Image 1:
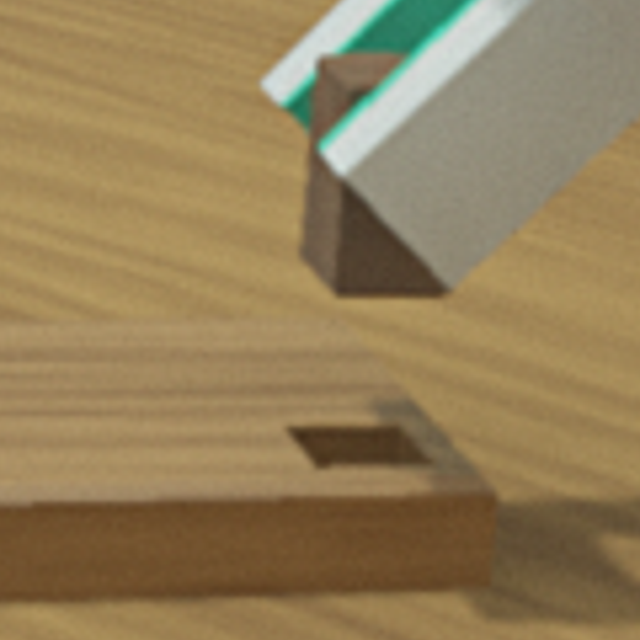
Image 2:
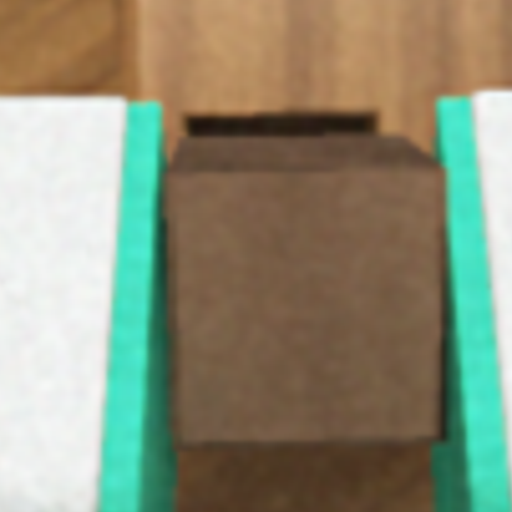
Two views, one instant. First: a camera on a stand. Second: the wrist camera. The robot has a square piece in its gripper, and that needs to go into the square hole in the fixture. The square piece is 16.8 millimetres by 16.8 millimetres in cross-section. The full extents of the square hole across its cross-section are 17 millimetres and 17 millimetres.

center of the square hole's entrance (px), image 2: (282, 210)
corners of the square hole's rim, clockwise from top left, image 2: (185, 116), (376, 113), (378, 301), (189, 305)
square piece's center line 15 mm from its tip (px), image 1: (383, 172)
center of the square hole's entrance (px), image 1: (360, 444)
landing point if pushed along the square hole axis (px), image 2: (283, 210)

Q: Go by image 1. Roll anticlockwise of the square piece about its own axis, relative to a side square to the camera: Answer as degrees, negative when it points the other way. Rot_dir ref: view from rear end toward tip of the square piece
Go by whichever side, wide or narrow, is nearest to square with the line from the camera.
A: 18.3
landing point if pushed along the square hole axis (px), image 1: (360, 444)
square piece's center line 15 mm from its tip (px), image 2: (300, 276)
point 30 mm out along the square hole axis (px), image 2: (295, 258)
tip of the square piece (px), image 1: (374, 280)
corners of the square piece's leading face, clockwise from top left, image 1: (304, 263), (411, 262), (446, 297), (335, 297)
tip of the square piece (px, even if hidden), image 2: (292, 245)
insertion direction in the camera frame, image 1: [-0.08, 0.99, 0.10]
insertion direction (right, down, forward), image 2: [-0.02, -0.03, 1.00]
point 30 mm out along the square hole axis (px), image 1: (378, 230)
